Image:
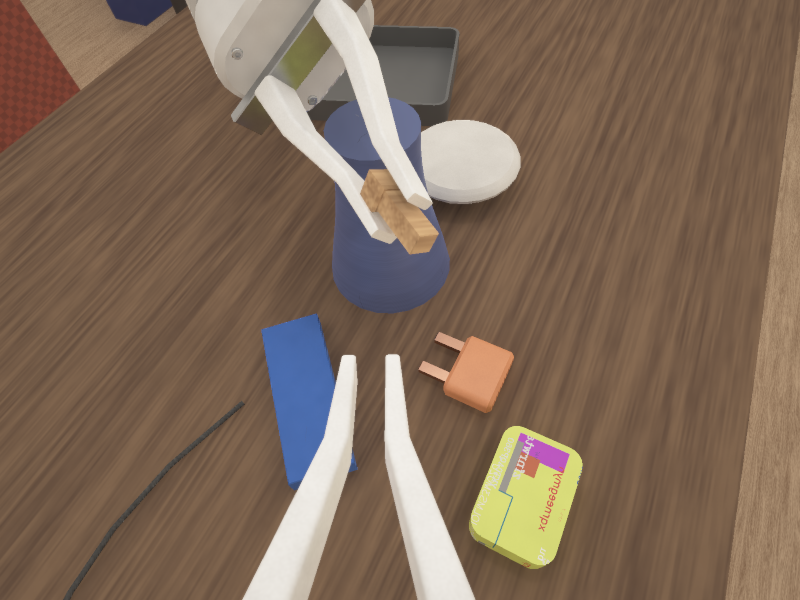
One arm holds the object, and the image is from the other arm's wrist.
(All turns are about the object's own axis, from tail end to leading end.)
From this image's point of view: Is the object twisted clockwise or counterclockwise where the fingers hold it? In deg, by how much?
Counterclockwise, 23 degrees

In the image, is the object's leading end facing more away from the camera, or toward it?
Toward
